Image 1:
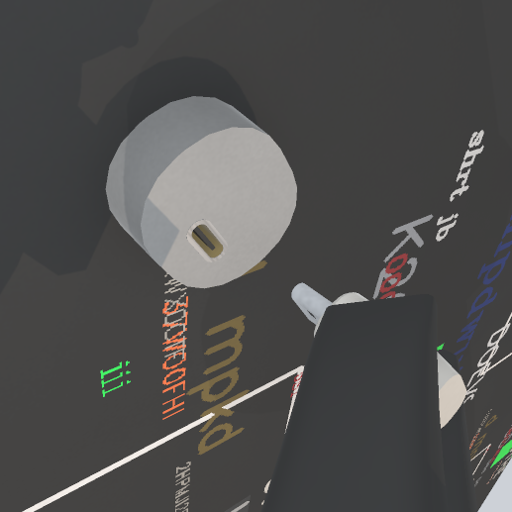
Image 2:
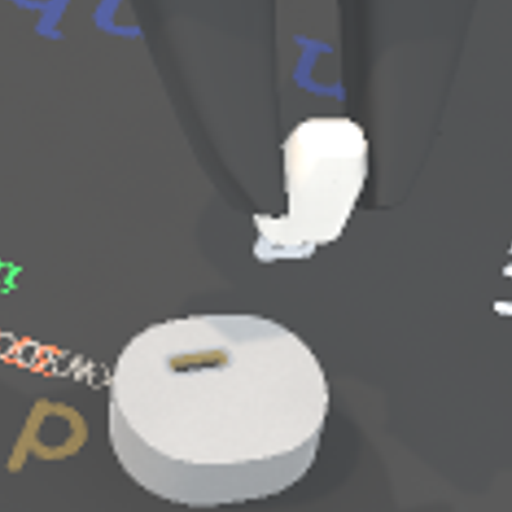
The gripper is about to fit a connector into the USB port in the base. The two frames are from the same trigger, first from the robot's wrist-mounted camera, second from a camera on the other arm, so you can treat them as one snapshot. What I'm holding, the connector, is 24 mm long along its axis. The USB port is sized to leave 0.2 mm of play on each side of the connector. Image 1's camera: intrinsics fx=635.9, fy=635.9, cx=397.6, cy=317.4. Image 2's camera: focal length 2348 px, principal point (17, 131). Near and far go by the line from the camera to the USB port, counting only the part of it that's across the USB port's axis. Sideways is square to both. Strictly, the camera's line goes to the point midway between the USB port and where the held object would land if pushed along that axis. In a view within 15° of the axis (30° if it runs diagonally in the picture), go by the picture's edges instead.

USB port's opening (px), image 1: (207, 241)
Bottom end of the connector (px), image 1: (305, 301)
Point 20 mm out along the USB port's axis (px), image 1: (286, 317)
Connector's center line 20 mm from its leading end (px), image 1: (419, 383)
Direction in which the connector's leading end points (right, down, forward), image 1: [-0.74, -0.49, 0.46]
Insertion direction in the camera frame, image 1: [-0.69, -0.60, 0.40]
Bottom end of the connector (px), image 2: (282, 251)
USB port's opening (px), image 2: (198, 361)
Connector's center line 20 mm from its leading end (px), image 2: (322, 159)
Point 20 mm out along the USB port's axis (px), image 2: (214, 269)
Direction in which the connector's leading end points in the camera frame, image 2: [-0.17, 0.63, 0.76]
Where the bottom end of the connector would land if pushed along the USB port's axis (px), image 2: (258, 368)
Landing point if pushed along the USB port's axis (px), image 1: (197, 200)
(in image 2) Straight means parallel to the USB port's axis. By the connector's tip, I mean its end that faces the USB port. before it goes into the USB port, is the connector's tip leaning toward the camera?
no
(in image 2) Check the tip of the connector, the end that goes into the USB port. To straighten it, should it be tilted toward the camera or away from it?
Toward the camera
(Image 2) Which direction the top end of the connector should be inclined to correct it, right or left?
It should be inclined to the left.
